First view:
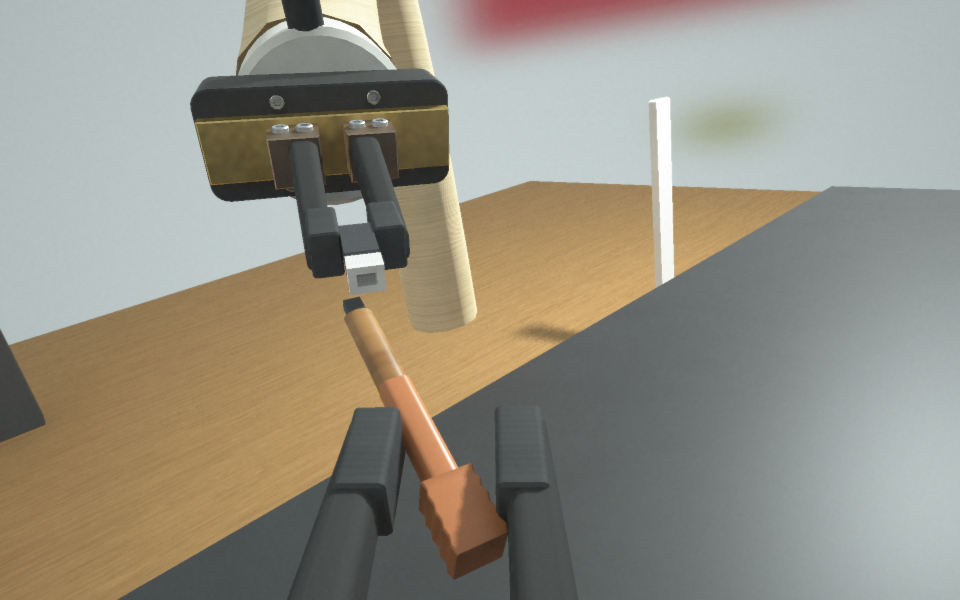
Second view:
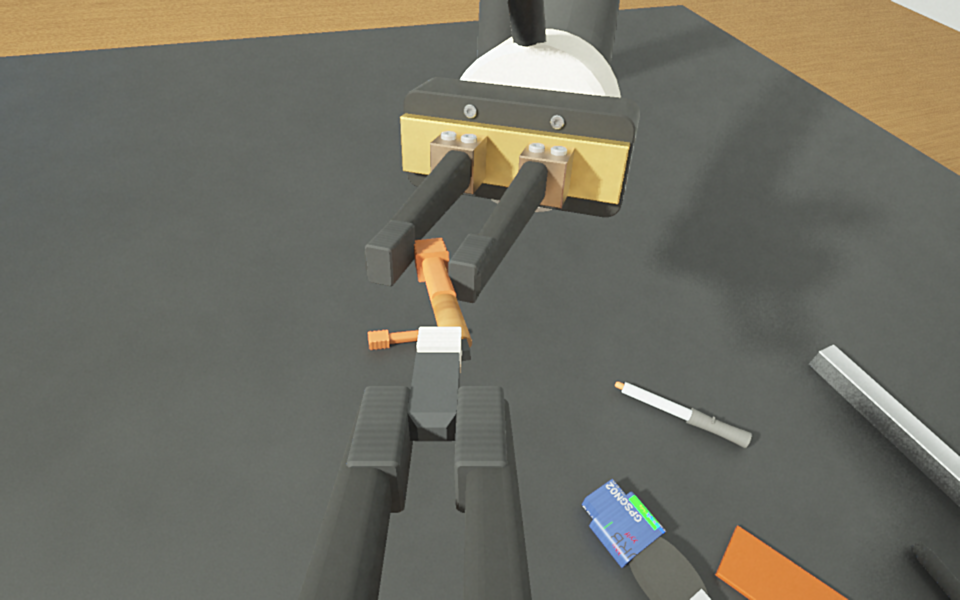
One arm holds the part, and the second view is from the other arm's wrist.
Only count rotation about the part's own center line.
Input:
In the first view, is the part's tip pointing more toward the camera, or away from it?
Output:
away
